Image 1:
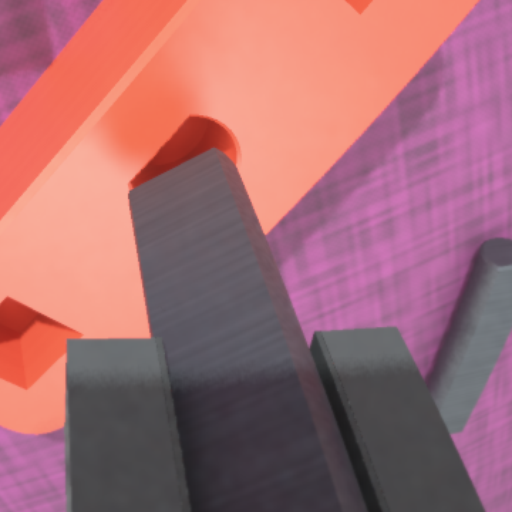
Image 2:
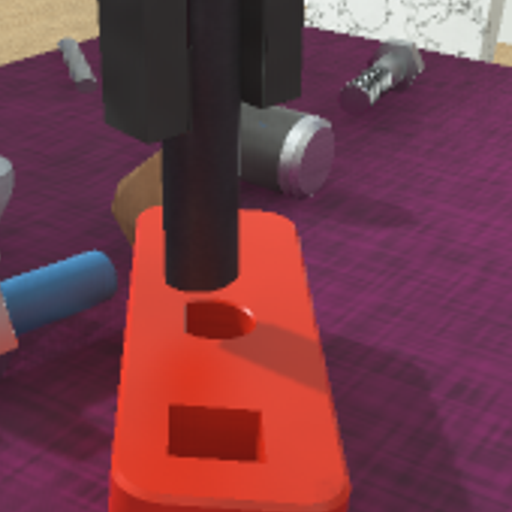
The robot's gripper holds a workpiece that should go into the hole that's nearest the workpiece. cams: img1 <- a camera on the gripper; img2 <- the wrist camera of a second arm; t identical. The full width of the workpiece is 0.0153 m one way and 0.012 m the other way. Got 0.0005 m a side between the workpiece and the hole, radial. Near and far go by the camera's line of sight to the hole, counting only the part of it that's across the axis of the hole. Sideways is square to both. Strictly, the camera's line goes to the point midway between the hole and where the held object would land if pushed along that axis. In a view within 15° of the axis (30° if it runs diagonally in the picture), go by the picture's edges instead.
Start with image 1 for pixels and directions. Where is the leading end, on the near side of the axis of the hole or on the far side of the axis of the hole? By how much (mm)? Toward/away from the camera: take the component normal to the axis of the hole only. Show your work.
Image 1: leading end at x=184, y=190, hole at x=184, y=168
Image 2: leading end at x=199, y=275, hole at x=212, y=318
Let g be the gap along the axis, d the offset away from image 1's camera, and s the offset to the right in image 1
s ≈ -1.4 mm
In image 1 it looks 2.6 mm out along the axis: 0.57 g + 0.82 d + 0.01 s = 2.6
In image 2 it looks 7.8 mm out along the axis: 0.89 g - 0.16 d + 0.42 s = 7.8
Solving: g = 8.9 mm, d = -3.0 mm
So: 3.0 mm to the near side
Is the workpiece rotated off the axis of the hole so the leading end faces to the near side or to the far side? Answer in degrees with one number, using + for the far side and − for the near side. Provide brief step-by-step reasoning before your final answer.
If it were straight, the workpiece would be seen about 36° from end-on
It's seen about 33° from end-on
Its back end leans 36 - 33 = 3° to the near side, so its leading end points to the far side
So: 3
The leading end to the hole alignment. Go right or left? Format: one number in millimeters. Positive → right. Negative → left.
1.4
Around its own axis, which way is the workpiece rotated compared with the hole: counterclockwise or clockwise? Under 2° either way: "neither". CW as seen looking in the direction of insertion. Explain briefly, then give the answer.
Across its leading end, its midline runs from x=139, y=213 to x=230, y=167
Matched to the hole, that would run from x=150, y=224 to x=219, y=155
So it's rolled about 21° clockwise
So: Clockwise
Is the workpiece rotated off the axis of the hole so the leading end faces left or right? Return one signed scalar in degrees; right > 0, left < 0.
5
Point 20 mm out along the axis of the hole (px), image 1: x=226, y=250
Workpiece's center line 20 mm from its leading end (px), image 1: x=211, y=284
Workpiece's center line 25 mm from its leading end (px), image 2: x=197, y=150
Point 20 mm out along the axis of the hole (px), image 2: x=221, y=221
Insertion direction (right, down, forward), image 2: [-0.06, 0.87, 0.48]
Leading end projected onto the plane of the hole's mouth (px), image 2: x=195, y=317
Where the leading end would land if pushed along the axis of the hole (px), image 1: x=168, y=157
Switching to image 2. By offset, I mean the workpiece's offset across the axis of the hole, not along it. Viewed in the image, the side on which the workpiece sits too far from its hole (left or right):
Left
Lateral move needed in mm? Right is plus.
3.3 mm
